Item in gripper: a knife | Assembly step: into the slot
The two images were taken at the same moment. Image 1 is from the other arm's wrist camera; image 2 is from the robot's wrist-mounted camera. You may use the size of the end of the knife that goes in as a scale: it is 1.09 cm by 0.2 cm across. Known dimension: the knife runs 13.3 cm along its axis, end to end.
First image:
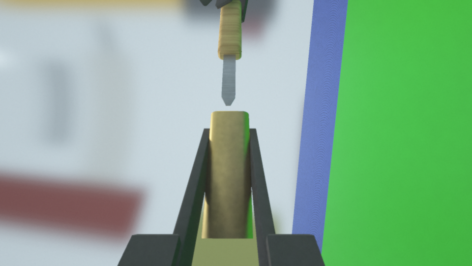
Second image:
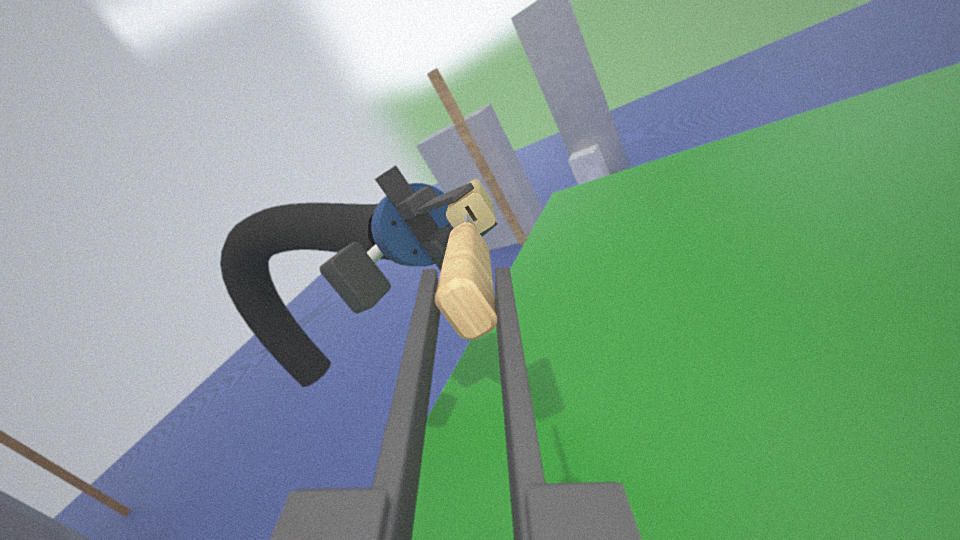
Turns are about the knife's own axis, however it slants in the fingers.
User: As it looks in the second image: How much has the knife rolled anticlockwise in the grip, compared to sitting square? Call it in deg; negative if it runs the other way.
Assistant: 31

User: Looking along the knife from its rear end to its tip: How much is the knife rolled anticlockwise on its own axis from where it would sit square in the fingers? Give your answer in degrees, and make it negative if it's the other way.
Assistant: 31

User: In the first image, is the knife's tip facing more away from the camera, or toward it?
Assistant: Toward

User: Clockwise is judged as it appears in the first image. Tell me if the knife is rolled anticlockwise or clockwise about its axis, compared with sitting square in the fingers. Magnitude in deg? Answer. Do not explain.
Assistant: Clockwise, 31°

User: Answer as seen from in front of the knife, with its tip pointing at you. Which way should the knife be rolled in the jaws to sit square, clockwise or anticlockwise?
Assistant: Anticlockwise

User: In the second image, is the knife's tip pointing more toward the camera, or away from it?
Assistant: Away
